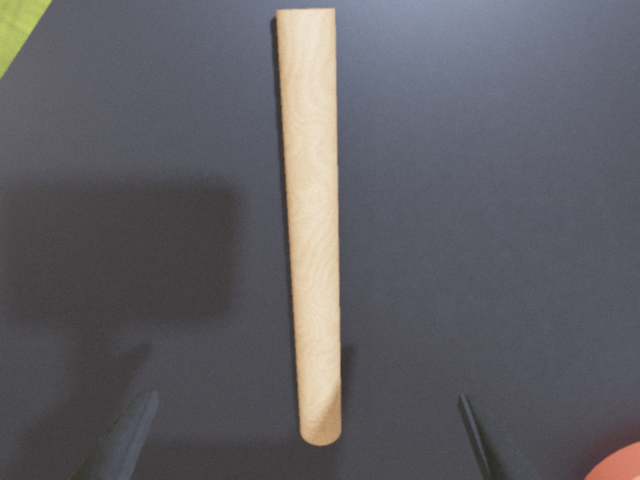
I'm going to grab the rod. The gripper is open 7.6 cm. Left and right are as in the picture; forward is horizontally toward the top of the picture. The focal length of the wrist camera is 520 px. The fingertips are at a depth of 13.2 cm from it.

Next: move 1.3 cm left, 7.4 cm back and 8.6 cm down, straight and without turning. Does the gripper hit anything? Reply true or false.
false
